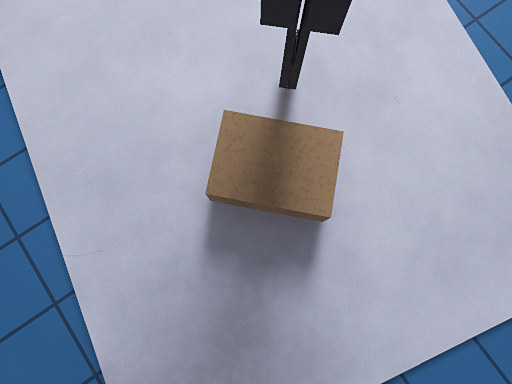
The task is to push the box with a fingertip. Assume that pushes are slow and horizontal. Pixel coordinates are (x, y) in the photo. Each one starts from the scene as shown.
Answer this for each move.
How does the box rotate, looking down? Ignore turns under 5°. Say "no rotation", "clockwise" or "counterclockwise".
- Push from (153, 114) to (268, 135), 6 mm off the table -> clockwise
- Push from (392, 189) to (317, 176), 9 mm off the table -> no rotation
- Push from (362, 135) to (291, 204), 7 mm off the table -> clockwise
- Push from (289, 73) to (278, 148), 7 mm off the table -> no rotation
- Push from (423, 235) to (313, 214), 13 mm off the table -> clockwise
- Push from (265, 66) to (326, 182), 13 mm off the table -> clockwise
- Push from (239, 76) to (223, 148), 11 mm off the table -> counterclockwise
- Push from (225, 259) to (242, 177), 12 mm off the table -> clockwise
